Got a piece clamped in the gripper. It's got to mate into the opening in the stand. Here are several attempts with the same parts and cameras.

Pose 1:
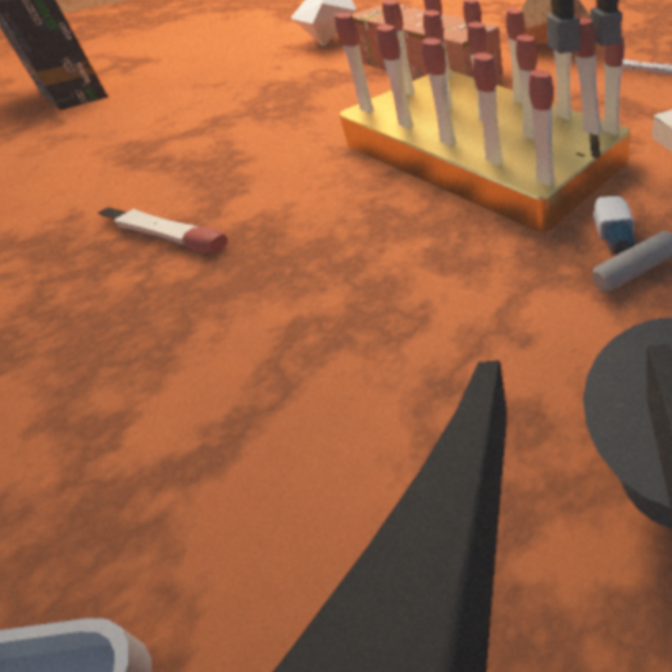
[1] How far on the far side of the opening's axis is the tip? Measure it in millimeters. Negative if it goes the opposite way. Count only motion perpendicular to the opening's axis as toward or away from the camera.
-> -5.7
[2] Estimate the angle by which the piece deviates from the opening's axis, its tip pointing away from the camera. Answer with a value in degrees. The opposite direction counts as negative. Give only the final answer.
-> 0
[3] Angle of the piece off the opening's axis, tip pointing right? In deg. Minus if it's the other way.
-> +6
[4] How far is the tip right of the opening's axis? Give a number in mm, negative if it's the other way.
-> +8.0
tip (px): (595, 157)
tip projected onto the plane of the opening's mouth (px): (595, 160)

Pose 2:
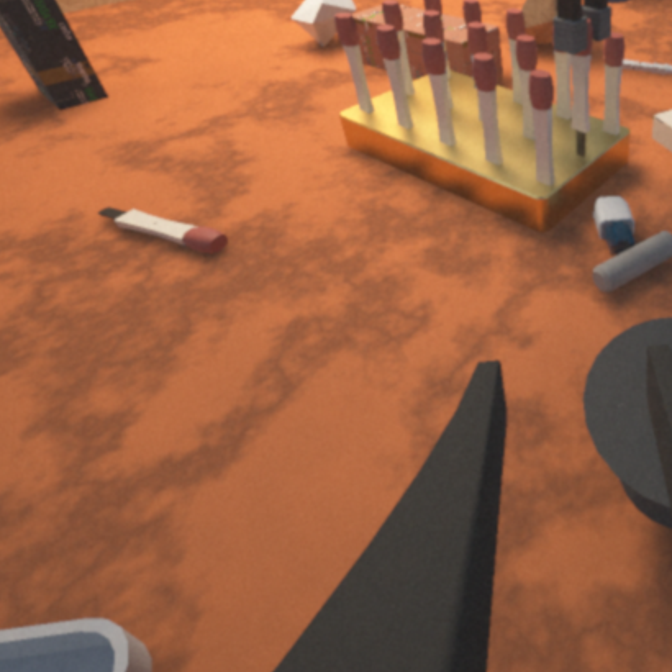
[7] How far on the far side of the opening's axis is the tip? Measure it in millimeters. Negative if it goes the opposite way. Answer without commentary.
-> 0.0
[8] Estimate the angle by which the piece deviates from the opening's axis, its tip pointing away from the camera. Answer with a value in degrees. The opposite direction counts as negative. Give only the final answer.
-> 0
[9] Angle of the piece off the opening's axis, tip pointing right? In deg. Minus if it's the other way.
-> 0
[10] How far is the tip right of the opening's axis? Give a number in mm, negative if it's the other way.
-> 0.0
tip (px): (580, 154)
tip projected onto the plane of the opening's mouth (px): (580, 154)

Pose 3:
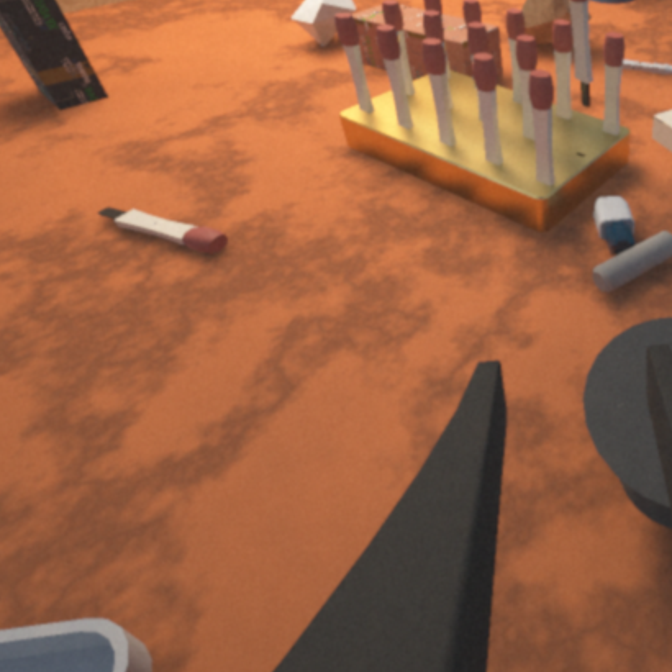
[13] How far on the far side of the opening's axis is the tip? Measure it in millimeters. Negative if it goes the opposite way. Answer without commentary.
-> +8.1
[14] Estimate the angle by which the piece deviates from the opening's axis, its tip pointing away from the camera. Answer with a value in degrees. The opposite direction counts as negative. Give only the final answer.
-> +4
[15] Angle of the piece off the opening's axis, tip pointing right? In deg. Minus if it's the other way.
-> +4
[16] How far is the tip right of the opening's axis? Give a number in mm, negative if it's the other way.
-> +2.7
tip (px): (585, 106)
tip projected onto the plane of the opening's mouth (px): (585, 147)

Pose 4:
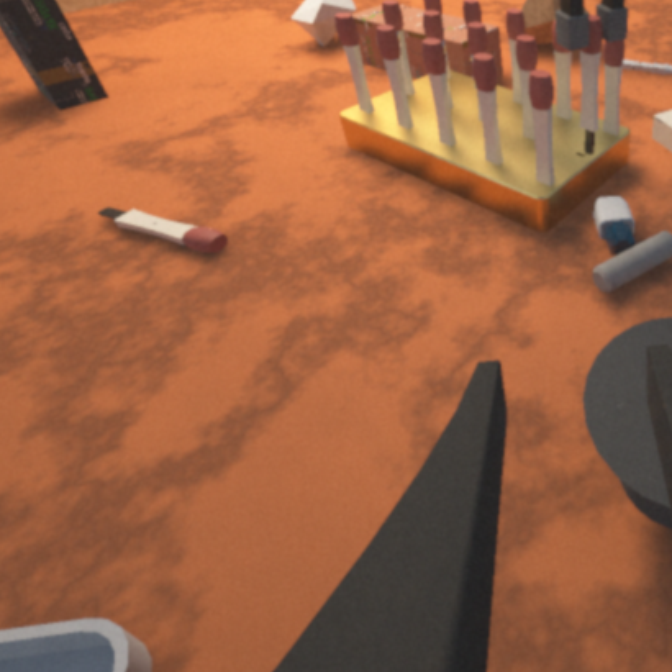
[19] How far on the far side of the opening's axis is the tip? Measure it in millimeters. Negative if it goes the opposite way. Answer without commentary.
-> -2.9
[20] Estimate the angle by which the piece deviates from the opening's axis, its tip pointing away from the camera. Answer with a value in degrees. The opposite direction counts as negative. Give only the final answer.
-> 0
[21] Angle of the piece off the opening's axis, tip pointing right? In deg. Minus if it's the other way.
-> 0
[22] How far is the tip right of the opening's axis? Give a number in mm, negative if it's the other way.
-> +4.4
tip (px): (588, 153)
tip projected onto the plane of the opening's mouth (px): (588, 157)

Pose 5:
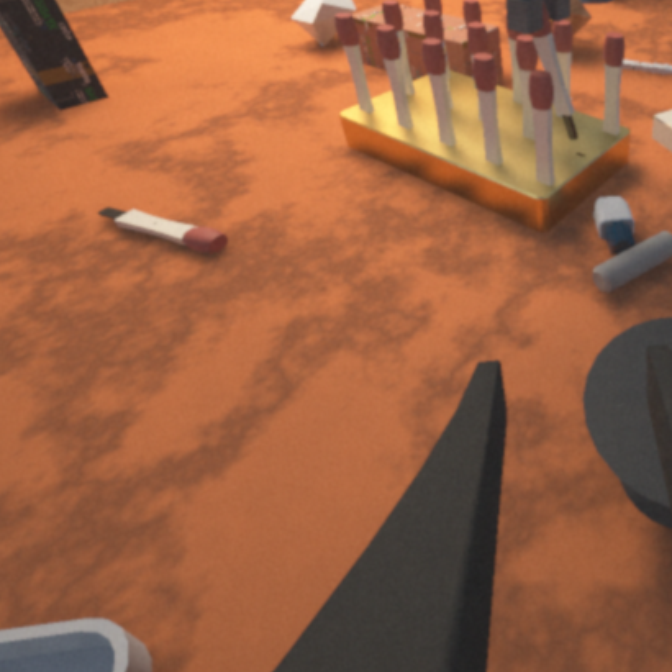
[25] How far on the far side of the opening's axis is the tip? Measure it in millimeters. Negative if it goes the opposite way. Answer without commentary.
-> -4.9
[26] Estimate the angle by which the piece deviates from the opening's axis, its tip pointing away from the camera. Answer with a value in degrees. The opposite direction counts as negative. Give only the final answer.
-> -1
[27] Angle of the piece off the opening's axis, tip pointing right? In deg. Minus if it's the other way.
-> +15
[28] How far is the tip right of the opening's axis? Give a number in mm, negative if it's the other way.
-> -3.8
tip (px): (573, 139)
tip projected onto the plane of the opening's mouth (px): (573, 159)

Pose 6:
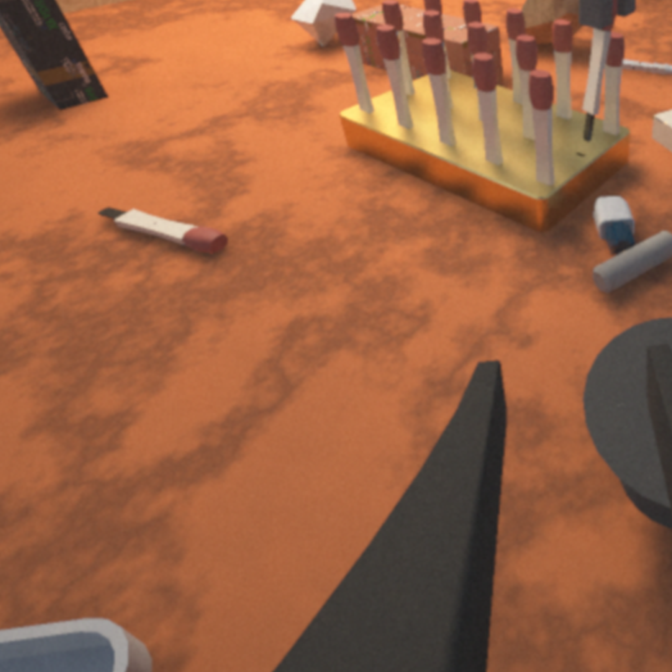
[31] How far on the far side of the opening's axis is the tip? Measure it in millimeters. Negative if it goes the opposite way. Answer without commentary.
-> -3.2
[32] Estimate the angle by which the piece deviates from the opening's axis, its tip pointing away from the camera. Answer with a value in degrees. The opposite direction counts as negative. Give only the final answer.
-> -13
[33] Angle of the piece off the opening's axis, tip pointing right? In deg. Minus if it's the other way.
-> -8
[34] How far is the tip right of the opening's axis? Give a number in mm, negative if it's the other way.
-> +3.1
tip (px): (586, 140)
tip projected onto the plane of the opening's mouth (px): (586, 157)

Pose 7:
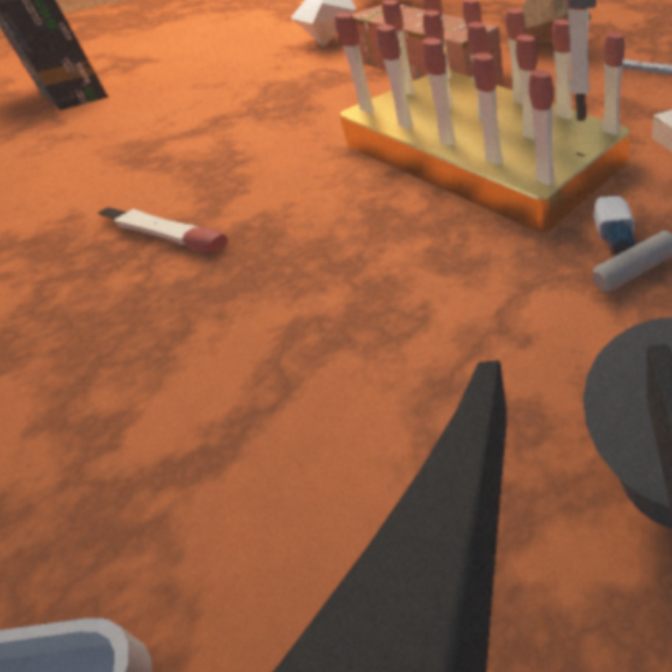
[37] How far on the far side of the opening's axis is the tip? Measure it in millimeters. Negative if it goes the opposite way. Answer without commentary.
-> +0.1
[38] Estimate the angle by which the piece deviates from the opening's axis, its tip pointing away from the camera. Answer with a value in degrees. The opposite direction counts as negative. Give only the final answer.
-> -4
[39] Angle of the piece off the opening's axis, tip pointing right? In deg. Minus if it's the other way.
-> +1
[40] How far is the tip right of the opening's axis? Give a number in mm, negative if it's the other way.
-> +0.1
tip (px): (580, 120)
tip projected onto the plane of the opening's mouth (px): (580, 154)

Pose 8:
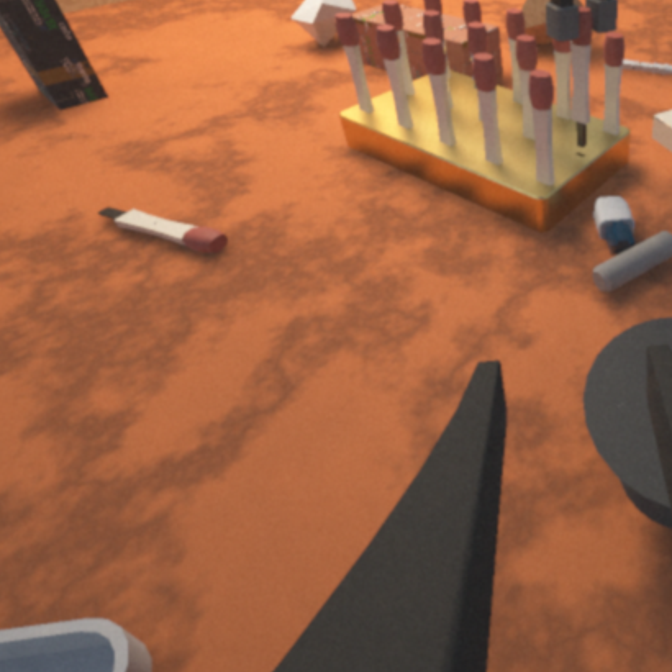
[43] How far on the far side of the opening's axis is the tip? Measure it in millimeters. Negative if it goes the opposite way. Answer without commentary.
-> -0.1
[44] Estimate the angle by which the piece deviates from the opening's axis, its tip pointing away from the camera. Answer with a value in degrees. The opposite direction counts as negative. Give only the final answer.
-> 0
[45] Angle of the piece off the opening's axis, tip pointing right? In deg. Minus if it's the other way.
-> 0
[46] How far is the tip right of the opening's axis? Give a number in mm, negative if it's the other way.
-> +0.1
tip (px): (580, 146)
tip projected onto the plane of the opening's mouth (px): (580, 154)
